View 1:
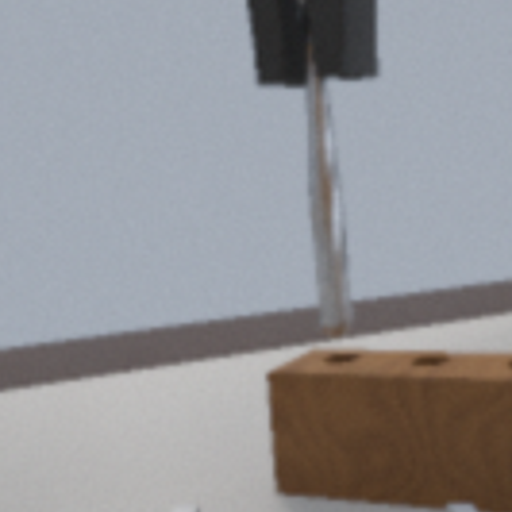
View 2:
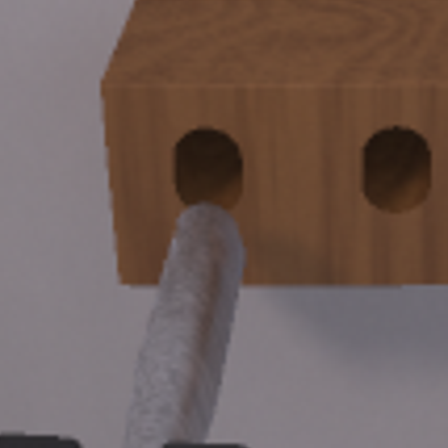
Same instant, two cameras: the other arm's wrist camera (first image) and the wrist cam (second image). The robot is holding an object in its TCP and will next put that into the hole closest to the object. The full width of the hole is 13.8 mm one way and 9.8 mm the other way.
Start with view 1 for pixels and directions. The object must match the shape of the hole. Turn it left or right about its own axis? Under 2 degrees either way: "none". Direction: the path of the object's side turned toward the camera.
Left
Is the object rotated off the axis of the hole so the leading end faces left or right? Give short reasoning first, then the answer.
Leading end at (337, 335)
50 mm back along its center line: (322, 147)
If it were straight, that would be at (327, 147)
The difference has a component of 5.6 px left
At about 3.79 px/mm, that's 5.6 / 3.79 = 1.5 mm
Its tail end leans asin(1.5 / 50) = 2° that way, so its leading end points right
Final answer: Right
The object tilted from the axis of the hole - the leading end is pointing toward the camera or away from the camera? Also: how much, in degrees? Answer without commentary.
Toward, 1 degree
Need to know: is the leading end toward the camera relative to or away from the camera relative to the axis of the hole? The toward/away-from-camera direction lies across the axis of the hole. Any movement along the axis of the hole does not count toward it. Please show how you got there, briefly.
View 1: leading end at (337, 335), hole at (341, 358)
View 2: leading end at (214, 228), hole at (208, 171)
Let g be the gap along the axis, d the offset away from view 1's camera, and s the offset to the right in view 1
s ≈ -0.7 mm
In view 1 it looks 6.3 mm out along the axis: 0.98 g + 0.2 d = 6.3
In view 2 it looks 7.6 mm out along the axis: 0.47 g - 0.71 d - 0.53 s = 7.6
Solving: g = 7.5 mm, d = -5.2 mm
Final answer: Toward
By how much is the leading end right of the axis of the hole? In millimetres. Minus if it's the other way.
-0.7
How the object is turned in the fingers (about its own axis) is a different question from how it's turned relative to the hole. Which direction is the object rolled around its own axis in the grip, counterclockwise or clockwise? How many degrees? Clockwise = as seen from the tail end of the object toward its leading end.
Counterclockwise, 12 degrees
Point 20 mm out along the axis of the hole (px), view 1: (337, 287)
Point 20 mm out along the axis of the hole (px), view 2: (193, 241)
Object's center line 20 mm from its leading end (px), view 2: (195, 305)
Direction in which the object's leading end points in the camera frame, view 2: [0.00, -0.29, 0.96]
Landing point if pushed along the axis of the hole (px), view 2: (219, 203)
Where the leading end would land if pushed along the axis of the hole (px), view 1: (338, 361)
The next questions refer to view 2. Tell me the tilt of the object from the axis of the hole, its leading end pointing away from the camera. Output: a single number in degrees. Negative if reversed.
0
